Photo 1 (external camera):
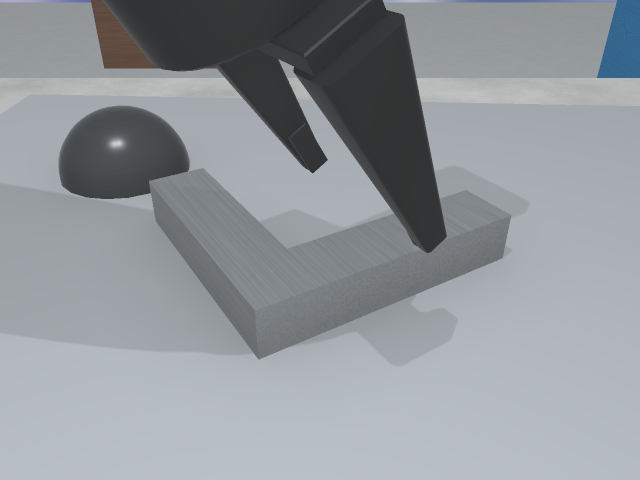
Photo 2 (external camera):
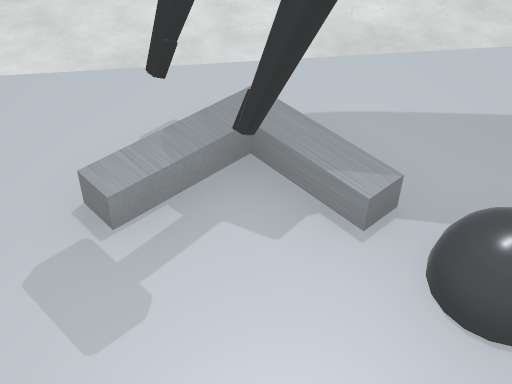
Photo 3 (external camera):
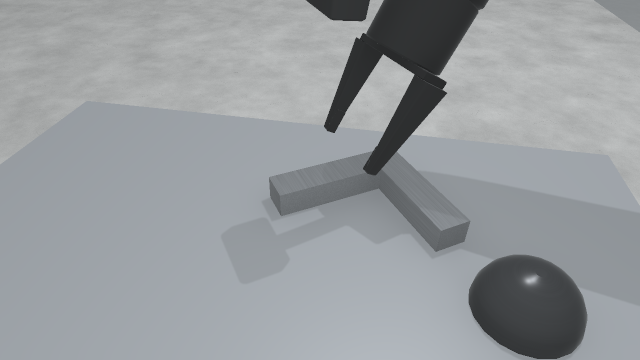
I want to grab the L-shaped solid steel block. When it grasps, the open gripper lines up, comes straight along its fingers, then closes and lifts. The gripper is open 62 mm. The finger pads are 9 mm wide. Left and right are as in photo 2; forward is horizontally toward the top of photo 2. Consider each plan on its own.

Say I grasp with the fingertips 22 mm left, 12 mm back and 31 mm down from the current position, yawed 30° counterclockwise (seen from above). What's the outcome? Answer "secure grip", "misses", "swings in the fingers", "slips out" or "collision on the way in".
swings in the fingers

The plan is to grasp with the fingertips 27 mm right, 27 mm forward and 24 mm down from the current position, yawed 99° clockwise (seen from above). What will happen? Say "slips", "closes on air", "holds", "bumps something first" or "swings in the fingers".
bumps something first

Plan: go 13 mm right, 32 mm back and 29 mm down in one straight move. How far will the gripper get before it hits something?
About 28 mm
